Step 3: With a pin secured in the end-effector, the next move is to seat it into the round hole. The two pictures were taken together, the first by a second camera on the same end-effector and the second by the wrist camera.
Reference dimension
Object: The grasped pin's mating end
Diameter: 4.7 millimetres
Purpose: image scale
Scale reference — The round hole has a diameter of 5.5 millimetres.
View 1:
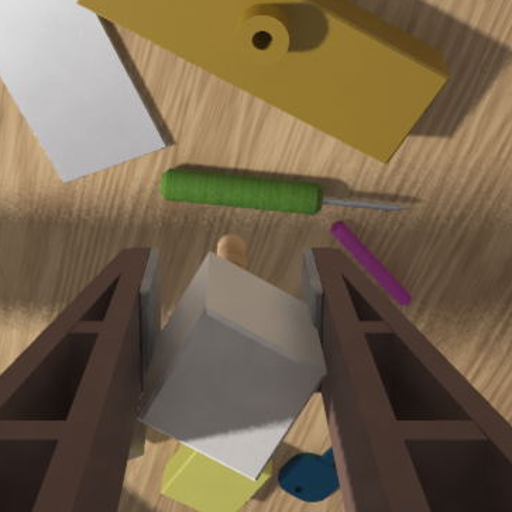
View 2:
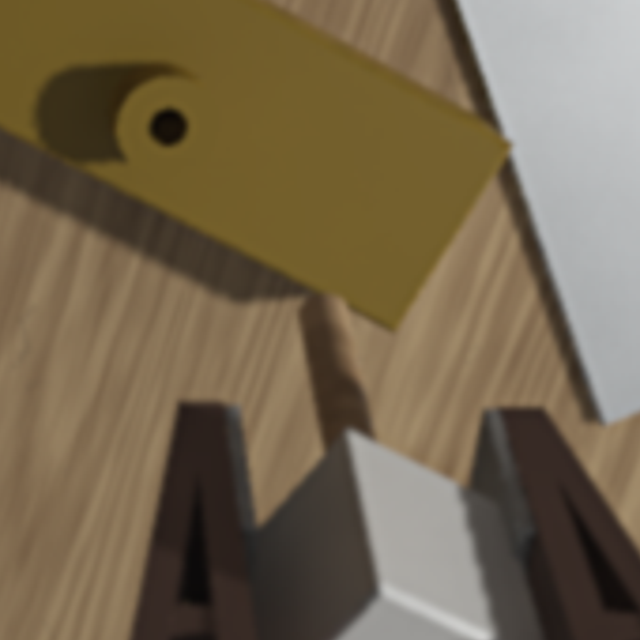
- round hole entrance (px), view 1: (262, 40)
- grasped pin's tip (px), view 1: (231, 247)
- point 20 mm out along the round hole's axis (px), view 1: (258, 70)
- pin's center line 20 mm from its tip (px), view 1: (231, 293)
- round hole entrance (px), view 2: (168, 127)
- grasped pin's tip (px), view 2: (322, 313)
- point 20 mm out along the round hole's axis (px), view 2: (192, 164)
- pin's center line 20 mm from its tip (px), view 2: (349, 446)
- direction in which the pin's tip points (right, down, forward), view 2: [0.02, -0.57, 0.82]
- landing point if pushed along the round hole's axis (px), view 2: (176, 102)
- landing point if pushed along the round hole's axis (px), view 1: (258, 52)
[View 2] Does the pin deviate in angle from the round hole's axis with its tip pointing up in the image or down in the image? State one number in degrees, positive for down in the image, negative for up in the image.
-16
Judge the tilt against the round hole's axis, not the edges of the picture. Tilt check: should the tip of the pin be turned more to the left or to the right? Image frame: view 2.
left
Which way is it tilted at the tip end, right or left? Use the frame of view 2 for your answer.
right
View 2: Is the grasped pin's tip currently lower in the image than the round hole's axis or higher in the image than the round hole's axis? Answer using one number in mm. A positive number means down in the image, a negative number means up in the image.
-3
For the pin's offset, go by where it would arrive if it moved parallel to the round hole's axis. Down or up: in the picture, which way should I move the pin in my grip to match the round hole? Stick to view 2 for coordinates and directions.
down
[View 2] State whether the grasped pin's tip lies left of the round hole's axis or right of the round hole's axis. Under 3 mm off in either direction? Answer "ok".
ok
